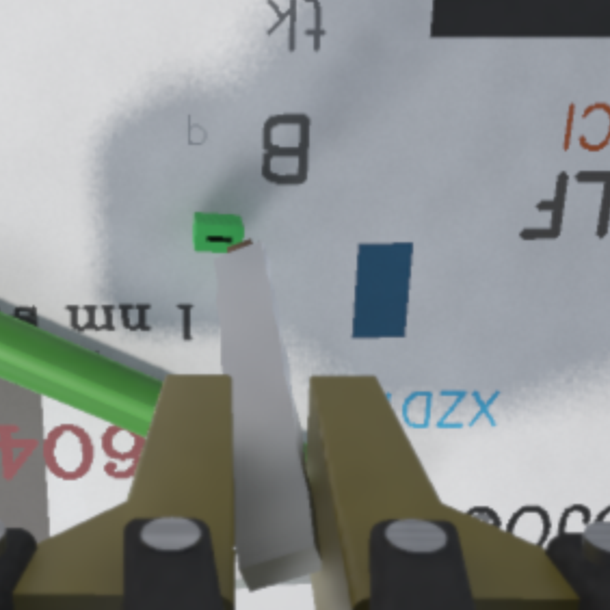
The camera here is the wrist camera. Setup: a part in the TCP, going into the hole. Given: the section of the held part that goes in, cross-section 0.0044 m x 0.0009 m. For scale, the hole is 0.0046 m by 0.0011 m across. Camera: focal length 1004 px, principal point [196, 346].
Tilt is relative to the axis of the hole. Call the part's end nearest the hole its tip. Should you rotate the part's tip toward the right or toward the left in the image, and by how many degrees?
Toward the left, 4°
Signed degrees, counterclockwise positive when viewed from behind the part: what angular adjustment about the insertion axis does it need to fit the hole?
-27
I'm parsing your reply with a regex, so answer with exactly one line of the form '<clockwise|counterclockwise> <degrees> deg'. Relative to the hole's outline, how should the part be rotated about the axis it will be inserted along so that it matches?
clockwise 27 deg
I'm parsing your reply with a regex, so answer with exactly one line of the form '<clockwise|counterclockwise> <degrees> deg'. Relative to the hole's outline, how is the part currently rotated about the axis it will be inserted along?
counterclockwise 27 deg
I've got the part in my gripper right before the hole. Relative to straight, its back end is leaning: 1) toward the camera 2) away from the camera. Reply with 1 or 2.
2
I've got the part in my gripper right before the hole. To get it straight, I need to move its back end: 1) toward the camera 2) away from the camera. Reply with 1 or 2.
1
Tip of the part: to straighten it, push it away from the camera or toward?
Away
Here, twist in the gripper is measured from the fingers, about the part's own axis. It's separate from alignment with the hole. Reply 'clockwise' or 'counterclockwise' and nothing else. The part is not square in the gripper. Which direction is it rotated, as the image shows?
counterclockwise
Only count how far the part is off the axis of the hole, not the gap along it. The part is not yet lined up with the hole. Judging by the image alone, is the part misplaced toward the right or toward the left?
Toward the right
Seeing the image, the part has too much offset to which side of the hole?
The right
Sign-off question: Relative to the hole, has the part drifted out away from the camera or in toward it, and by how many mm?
Out away from the camera, 1 mm
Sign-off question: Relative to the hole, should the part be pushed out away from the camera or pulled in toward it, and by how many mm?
In toward the camera, 1 mm
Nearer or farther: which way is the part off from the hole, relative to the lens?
Farther
